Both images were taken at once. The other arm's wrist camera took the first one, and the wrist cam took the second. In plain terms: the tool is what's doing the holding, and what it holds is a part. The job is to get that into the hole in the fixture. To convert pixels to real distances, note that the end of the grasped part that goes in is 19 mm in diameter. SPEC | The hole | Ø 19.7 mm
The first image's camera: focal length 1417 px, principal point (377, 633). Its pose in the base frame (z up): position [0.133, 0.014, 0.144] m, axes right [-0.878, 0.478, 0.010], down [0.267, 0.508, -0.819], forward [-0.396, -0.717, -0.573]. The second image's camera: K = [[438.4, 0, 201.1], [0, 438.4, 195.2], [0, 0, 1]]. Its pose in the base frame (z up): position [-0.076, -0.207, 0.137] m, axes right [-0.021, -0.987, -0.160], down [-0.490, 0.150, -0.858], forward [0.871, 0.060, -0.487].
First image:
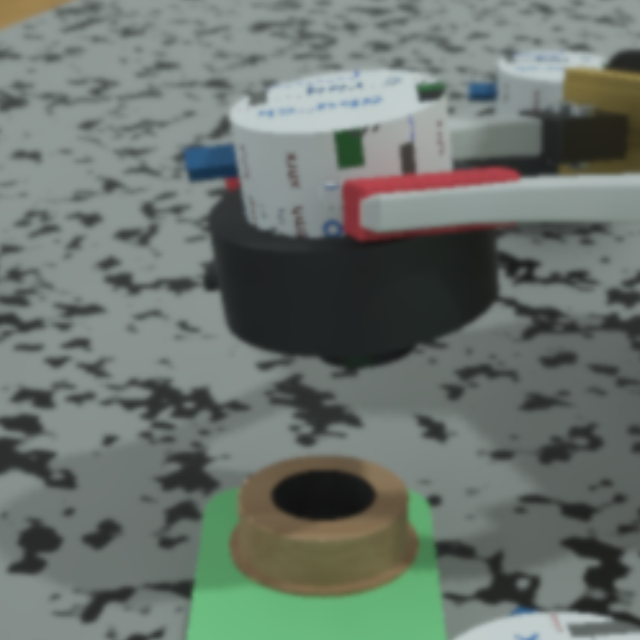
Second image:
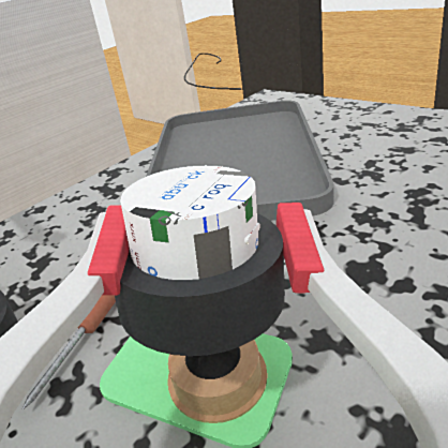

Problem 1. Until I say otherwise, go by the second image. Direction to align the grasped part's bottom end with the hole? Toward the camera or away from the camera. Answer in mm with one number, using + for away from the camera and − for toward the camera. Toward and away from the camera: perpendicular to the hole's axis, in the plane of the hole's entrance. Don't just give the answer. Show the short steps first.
The second image: tip at (204, 319), hole at (212, 355)
The first image: tip at (367, 347), hole at (323, 494)
Let g be the gap along the axis, d the offset away from the second image's camera, and s the offset to the right in the second image
s ≈ -0.3 mm
In the second image it looks 10.4 mm out along the axis: 0.66 g + 0.76 d = 10.4
In the first image it looks 26.0 mm out along the axis: 0.87 g - 0.27 d + 0.41 s = 26.0
Solving: g = 27.0 mm, d = -9.8 mm
=> +9.8
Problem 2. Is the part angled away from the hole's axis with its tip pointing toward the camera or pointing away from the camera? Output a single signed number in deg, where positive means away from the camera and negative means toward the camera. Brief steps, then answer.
If it were straight, the part would be seen about 45° from end-on
It's seen about 51° from end-on
Its tail end leans 51 - 45 = 6° away from the camera, so its tip points toward the camera
=> -6
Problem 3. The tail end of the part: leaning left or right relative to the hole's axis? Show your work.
Tip at (204, 319)
30 mm back along its center line: (193, 232)
If it were straight, that would be at (186, 238)
The difference has a component of 8.0 px right
At about 3.7 px/mm, that's 8.0 / 3.7 = 2.2 mm
Its tail end leans asin(2.2 / 30) = 4° that way, so its tip points left
=> Right
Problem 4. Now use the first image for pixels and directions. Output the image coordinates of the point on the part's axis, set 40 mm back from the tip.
(339, 117)
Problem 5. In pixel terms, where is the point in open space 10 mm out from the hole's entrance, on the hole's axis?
(322, 446)
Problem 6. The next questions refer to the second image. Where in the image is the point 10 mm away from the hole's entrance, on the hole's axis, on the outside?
(208, 335)
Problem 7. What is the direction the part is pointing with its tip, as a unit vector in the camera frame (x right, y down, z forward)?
[0.10, 0.91, 0.40]
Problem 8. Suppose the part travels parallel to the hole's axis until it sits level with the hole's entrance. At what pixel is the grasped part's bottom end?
(216, 378)
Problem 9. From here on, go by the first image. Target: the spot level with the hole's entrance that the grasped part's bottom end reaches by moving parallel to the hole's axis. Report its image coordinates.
(366, 480)
